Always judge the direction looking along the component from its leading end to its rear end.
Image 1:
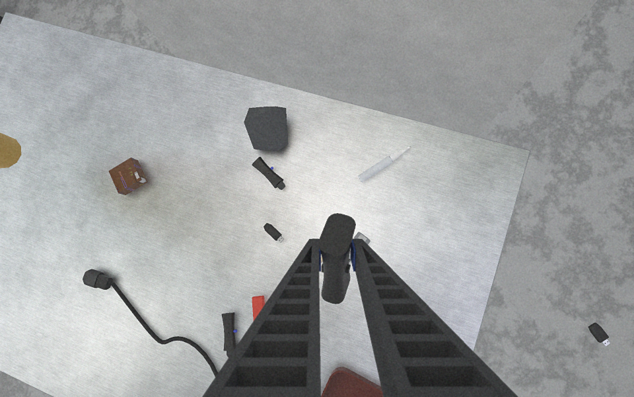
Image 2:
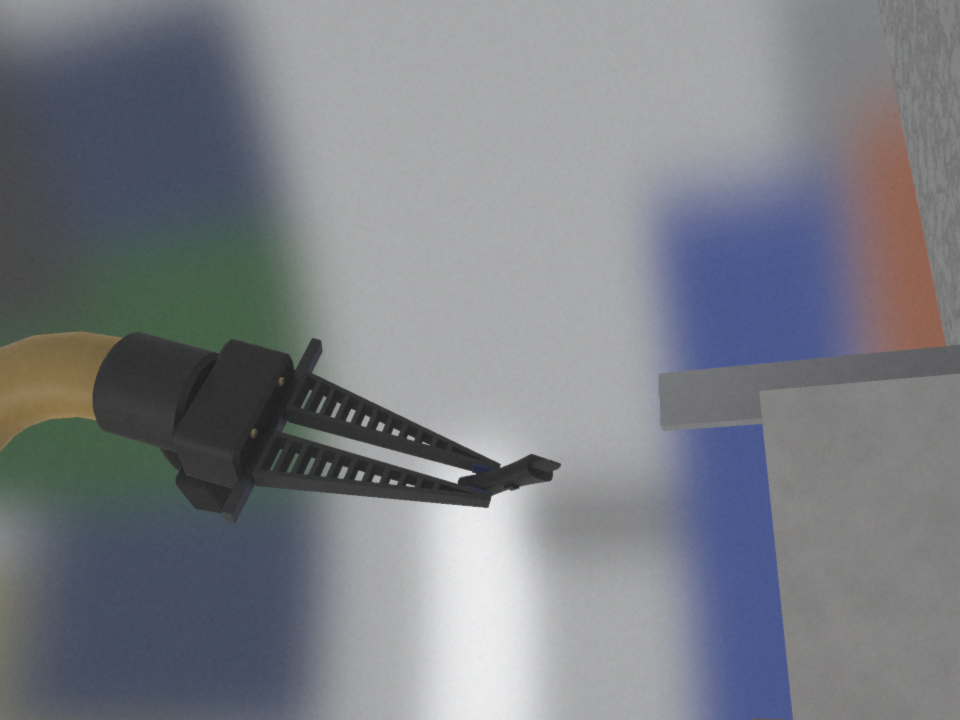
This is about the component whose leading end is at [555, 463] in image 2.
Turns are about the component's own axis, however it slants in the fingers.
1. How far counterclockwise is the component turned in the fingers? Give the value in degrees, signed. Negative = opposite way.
19
